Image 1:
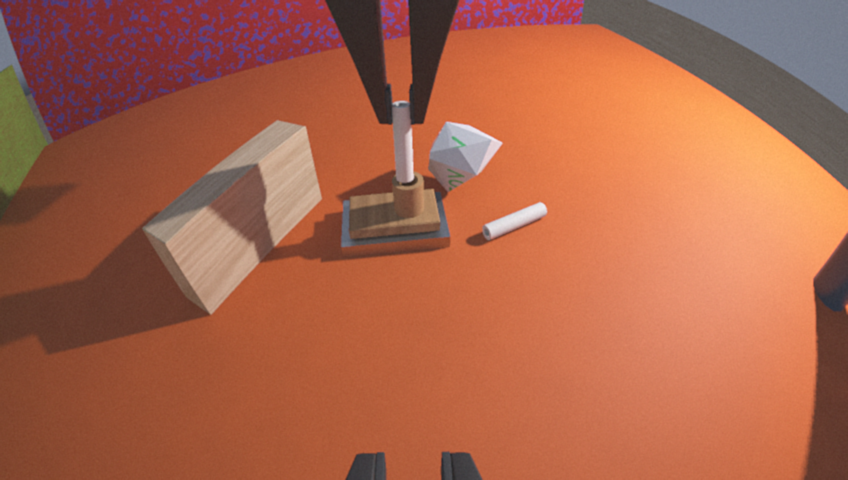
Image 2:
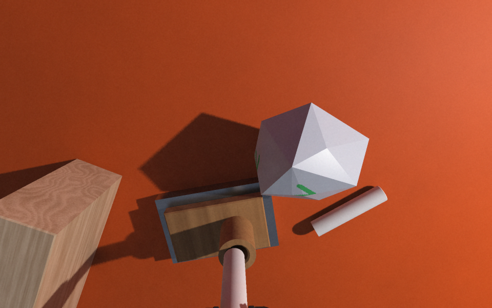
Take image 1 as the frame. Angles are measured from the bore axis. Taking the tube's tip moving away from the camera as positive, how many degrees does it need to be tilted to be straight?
4.9°

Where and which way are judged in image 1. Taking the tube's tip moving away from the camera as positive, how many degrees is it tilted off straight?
-4.9°

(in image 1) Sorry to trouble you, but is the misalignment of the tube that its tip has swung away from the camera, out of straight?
No

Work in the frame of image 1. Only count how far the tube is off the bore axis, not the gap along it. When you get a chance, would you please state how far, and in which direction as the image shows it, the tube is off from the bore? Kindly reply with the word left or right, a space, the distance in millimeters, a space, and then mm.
left 1.7 mm

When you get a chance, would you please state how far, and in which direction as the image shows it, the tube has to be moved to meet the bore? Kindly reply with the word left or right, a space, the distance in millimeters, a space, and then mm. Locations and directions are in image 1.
right 1.7 mm
